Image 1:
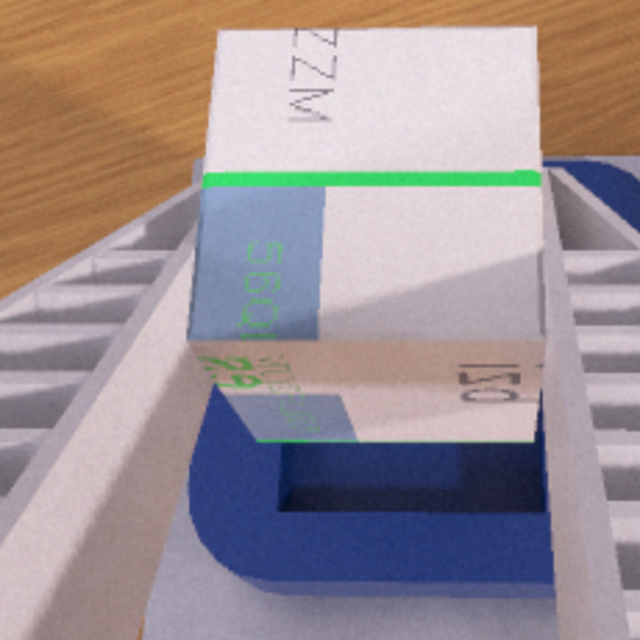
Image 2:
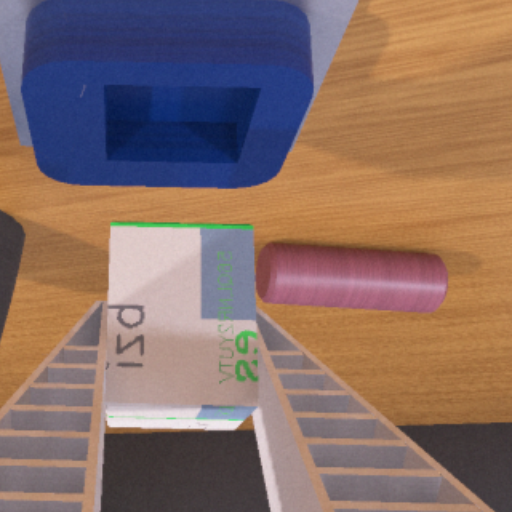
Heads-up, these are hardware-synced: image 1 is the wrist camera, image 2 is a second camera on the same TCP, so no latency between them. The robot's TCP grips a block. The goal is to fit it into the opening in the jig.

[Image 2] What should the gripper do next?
It's lined up and straight, so slide it straight in.
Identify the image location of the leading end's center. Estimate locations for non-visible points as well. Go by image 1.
(398, 309)
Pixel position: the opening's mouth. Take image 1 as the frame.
(413, 378)
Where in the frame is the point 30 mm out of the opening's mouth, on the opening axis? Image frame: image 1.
(400, 314)
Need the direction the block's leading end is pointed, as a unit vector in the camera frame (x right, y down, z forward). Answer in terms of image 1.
[0.04, 0.48, 0.87]
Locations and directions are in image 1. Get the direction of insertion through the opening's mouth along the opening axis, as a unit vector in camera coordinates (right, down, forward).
[0.04, 0.48, 0.88]
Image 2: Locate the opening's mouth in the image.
(176, 127)
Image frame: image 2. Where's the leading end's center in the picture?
(176, 248)
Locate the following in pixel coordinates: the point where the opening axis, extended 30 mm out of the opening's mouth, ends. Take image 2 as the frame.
(176, 236)
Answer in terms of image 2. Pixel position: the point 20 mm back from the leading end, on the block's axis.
(176, 327)
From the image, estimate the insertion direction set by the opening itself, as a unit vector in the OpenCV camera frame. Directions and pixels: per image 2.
[0.03, -0.95, 0.30]
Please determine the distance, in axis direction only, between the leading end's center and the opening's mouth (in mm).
33.1 mm
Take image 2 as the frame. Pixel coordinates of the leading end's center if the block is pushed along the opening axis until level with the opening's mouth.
(176, 126)
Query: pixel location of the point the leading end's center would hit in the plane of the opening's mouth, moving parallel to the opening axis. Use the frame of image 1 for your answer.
(413, 380)
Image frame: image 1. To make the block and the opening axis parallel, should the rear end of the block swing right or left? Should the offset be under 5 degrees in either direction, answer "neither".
neither
